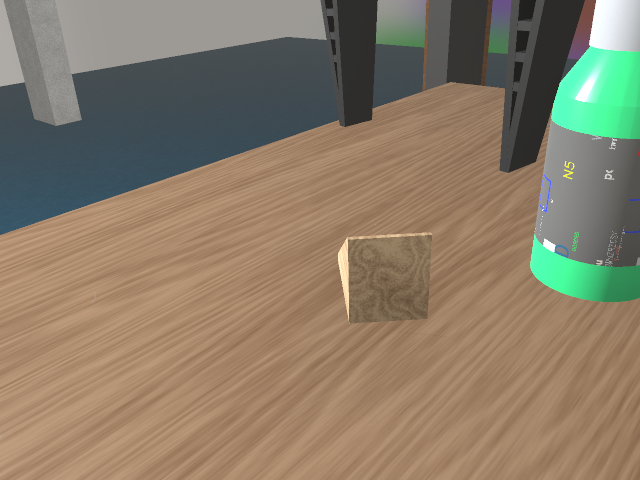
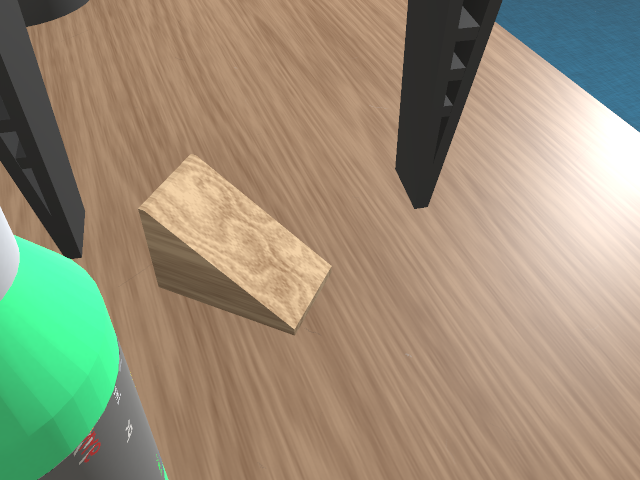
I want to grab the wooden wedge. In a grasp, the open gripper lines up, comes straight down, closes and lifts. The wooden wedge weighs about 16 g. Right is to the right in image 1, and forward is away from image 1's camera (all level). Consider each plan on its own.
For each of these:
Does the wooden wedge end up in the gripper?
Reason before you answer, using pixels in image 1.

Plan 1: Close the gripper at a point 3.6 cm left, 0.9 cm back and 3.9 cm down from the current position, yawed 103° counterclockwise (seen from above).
Open fingertips: [270, 286] and [386, 213]
Their height above the table: 1.4 cm
Way in: clear.
The fingers overlap it by 0.4 cm from their tips.
They meet a corner or a slope.
That's too steep for friction to hold.
Answer: No.

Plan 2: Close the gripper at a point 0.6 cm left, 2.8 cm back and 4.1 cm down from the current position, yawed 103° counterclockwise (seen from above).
Open fingertips: [359, 320] and [463, 234]
Their height above the table: 1.2 cm
Way in: clear.
The fingers overlap it by 2.2 cm from their tips.
They meet a corner or a slope.
That's too steep for friction to hold.
Answer: No.

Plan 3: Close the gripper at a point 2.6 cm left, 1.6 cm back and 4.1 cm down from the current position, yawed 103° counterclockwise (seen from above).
Open fingertips: [299, 300] and [411, 222]
Their height above the table: 1.2 cm
Way in: clear.
The fingers overlap it by 1.8 cm from their tips.
They meet a corner or a slope.
That's too steep for friction to hold.
Answer: No.

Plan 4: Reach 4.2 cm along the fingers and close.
Open fingertips: [359, 212] and [500, 273]
Their height above the table: 1.1 cm
Way in: clear.
Between the pads: nothing. They close 0.1 cm to the side of it.
Answer: No.

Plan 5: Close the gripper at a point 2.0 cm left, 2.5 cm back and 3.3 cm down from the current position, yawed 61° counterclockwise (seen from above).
Open fingertips: [275, 260] and [477, 238]
Their height above the table: 2.0 cm
Way in: clear.
The fingers overlap it by 0.9 cm from their tips.
Width at the pads: 2.9 cm
Once gripped, the pads press on it about 5° from head-on.
Weight: about 16 g
Center of mass: [381, 269], 0.2 cm horizontally from the middle of where it's gripped
The pads can hold that.
Answer: Yes.
